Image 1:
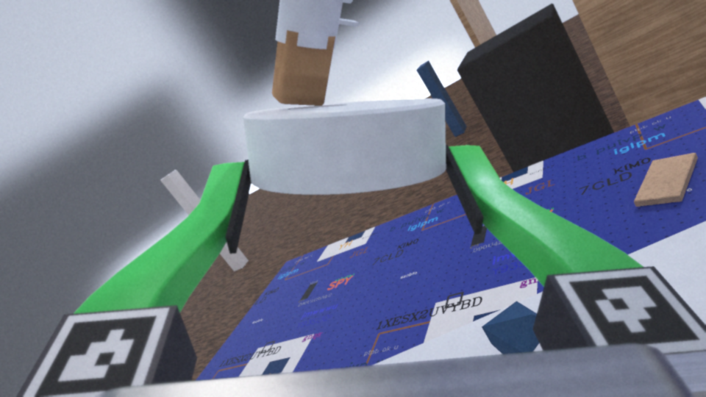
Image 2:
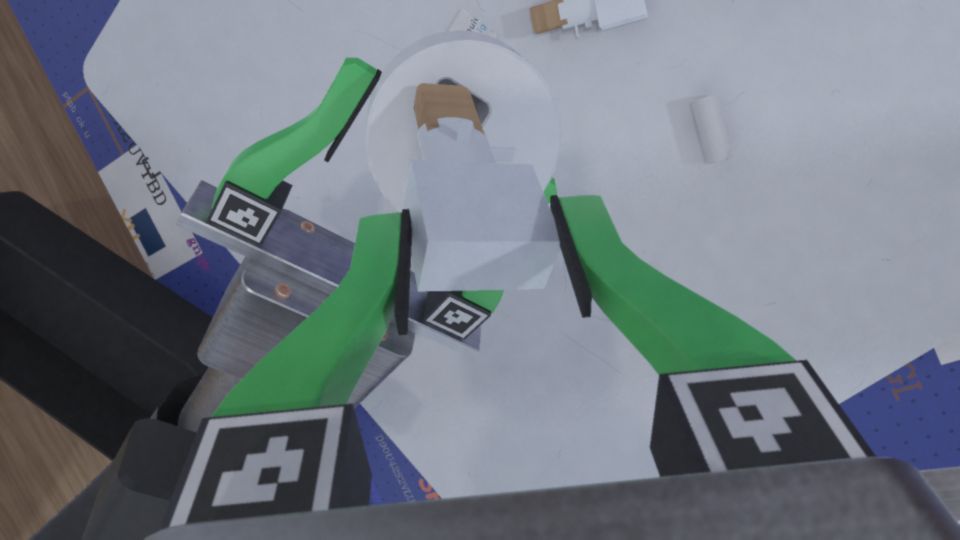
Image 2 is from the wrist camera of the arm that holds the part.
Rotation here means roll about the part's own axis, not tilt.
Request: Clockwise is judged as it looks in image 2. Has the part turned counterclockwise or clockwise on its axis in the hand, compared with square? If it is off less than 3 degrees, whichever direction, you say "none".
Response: Clockwise
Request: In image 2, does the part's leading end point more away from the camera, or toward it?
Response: Away
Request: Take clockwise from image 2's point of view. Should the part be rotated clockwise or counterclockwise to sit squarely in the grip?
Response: Counterclockwise
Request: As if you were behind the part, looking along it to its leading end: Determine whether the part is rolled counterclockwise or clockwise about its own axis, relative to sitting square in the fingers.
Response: Clockwise
